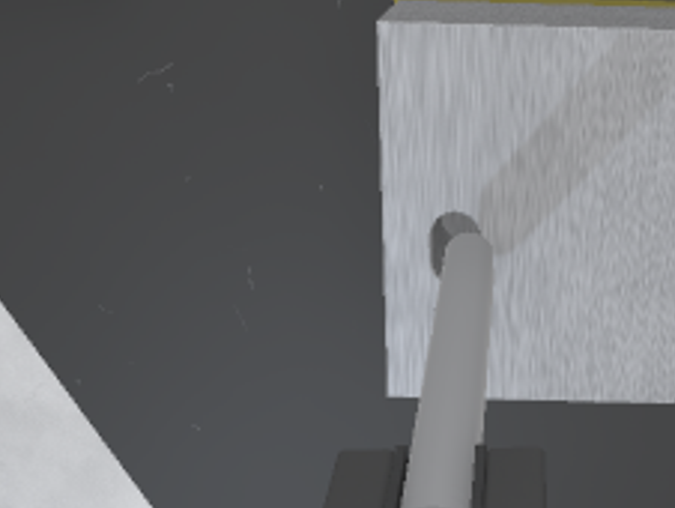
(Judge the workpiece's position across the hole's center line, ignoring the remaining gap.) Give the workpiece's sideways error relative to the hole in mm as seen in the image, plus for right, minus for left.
+4.3 mm
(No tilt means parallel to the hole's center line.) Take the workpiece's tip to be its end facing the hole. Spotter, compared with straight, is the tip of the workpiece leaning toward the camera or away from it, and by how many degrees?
Toward the camera, 7°
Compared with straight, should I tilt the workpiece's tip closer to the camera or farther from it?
Farther from the camera.
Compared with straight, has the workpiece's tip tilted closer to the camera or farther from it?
Closer to the camera.
